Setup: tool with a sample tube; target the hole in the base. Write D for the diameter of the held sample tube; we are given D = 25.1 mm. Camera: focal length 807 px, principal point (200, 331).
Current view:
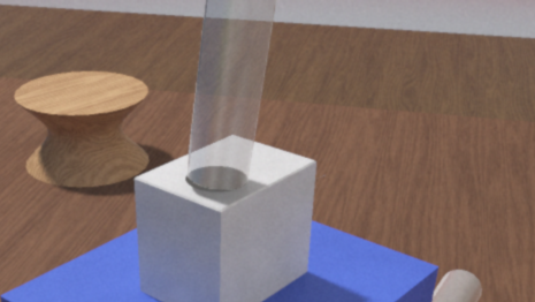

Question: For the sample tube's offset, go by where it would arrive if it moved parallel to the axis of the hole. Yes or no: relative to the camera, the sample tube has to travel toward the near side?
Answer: No

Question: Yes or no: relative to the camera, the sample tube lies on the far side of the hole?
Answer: No

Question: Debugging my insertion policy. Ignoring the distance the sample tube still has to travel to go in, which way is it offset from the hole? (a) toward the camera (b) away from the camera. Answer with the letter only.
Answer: a

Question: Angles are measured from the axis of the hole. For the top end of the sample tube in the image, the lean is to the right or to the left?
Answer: right

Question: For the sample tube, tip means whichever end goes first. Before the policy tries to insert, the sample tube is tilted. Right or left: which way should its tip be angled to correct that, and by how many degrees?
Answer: Right, 7 degrees
